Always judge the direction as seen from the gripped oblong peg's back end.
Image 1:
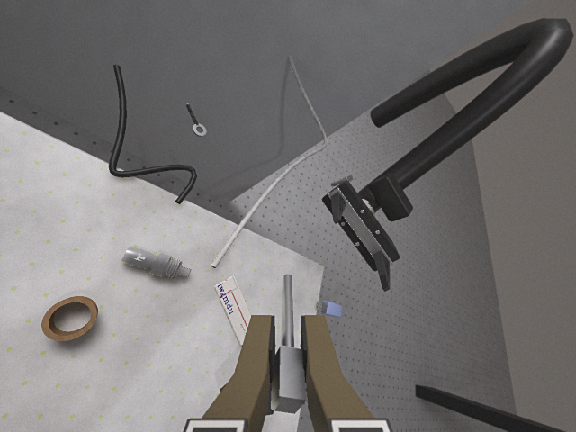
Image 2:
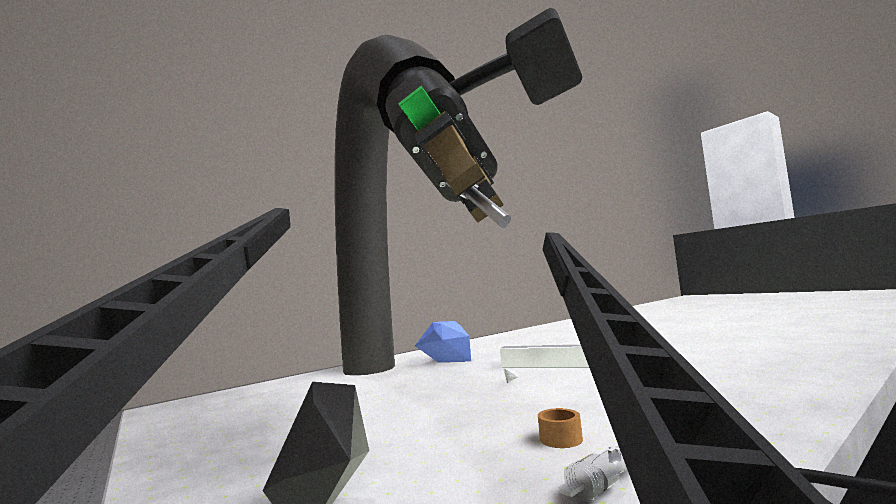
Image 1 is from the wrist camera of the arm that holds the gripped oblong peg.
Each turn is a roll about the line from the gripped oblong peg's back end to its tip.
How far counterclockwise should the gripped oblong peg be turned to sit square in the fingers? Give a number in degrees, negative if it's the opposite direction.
19.7
